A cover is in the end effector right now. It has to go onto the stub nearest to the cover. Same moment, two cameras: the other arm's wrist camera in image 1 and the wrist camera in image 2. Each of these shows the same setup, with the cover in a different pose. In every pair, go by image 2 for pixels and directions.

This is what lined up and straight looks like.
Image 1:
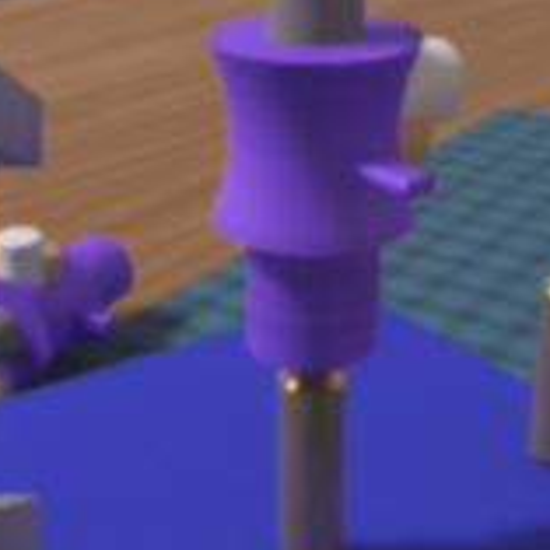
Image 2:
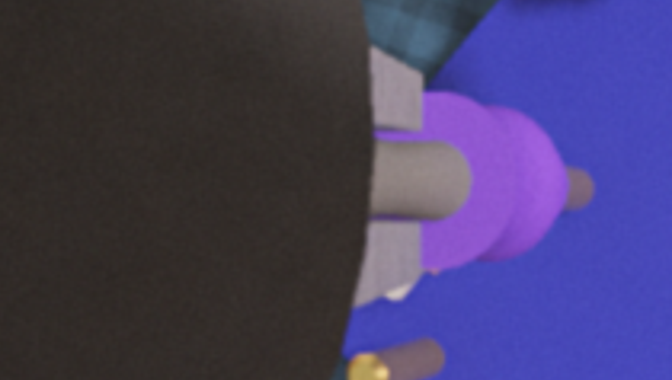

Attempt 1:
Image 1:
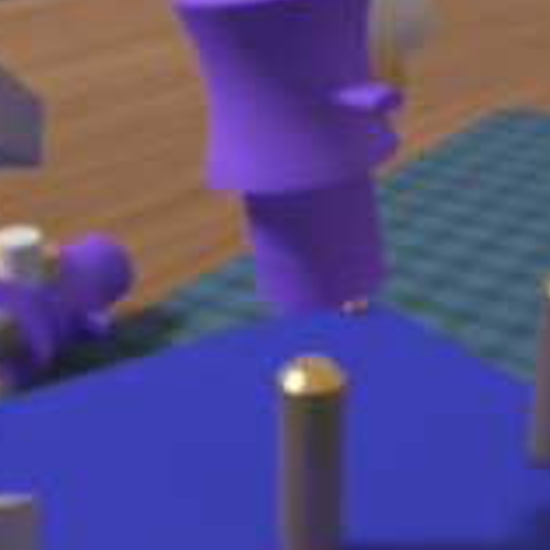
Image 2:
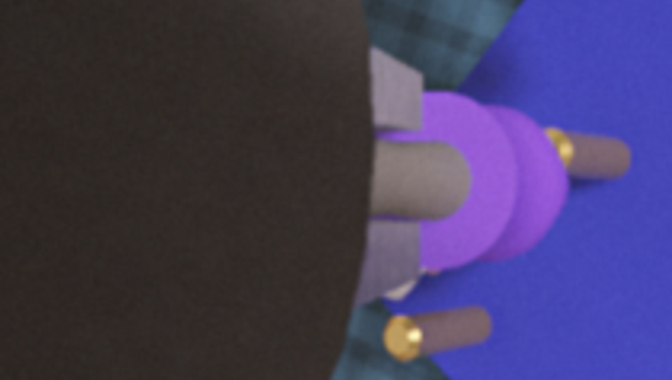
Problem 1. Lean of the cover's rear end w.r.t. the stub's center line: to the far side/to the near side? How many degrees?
Near side, 10°
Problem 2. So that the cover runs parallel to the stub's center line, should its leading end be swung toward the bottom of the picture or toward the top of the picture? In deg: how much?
Up, 1°
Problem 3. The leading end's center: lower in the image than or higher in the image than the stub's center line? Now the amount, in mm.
Lower, 6 mm

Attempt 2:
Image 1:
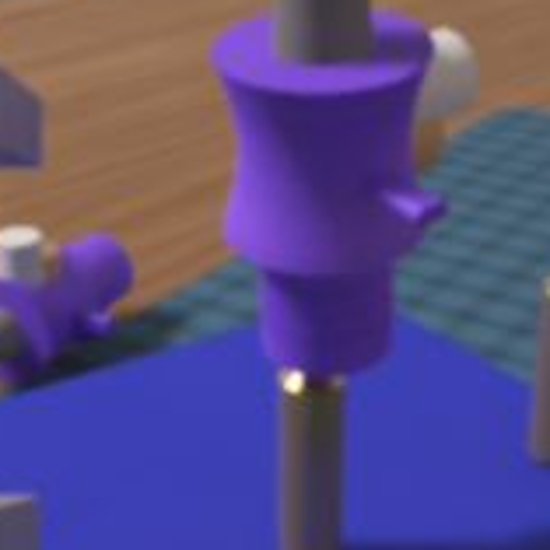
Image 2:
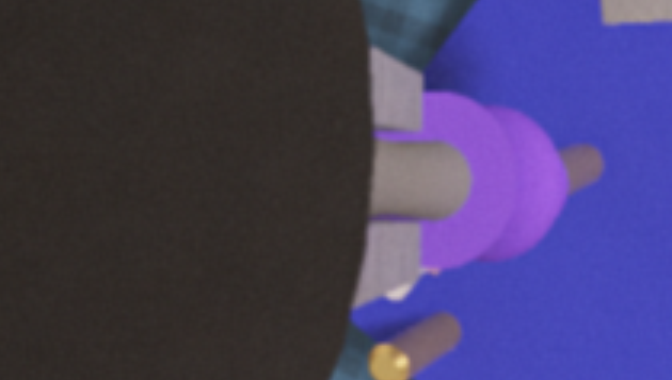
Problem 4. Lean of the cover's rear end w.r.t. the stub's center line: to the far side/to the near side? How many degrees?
Near side, 3°
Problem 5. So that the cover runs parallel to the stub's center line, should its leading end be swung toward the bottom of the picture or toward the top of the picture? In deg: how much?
Up, 7°
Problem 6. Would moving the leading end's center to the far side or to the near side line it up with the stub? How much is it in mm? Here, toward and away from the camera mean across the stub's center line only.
Near side, 2 mm

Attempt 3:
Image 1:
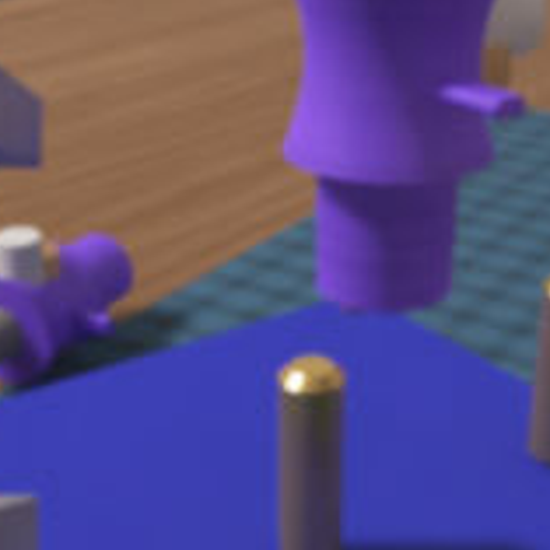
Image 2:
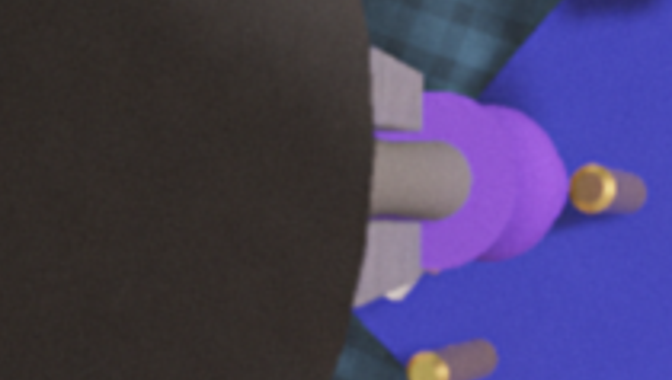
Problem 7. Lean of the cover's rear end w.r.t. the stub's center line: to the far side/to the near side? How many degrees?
0°
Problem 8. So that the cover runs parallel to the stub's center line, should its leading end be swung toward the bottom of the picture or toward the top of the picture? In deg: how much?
Down, 1°
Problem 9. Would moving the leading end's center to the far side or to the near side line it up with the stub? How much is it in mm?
Near side, 8 mm
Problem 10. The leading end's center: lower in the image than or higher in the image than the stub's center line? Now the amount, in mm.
Lower, 1 mm

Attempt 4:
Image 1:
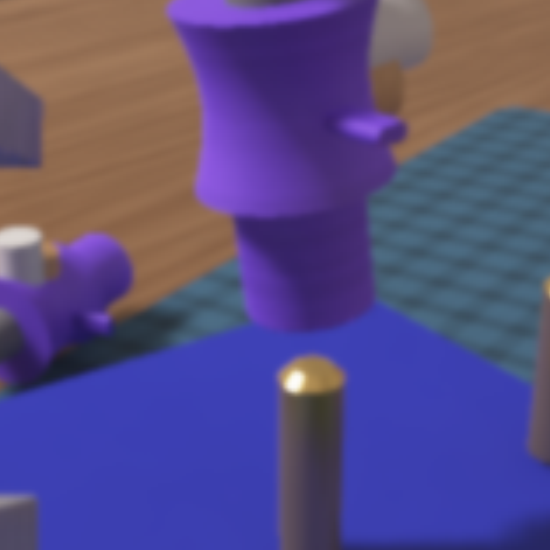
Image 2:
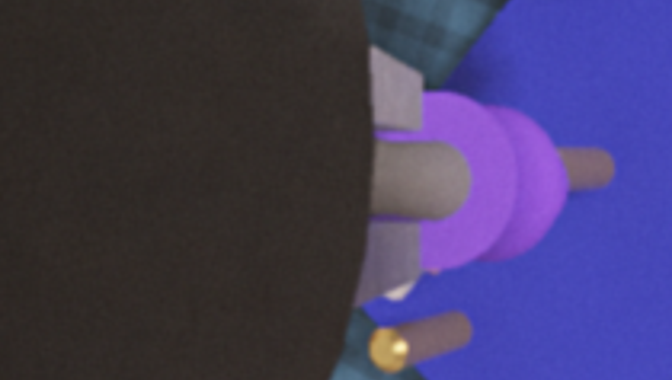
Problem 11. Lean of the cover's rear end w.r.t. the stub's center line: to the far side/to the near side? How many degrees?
Near side, 6°
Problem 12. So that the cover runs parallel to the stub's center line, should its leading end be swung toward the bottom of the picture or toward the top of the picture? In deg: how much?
Up, 2°
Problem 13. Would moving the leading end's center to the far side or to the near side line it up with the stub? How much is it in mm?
Far side, 1 mm
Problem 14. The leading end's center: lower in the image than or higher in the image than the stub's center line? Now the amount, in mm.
Lower, 3 mm
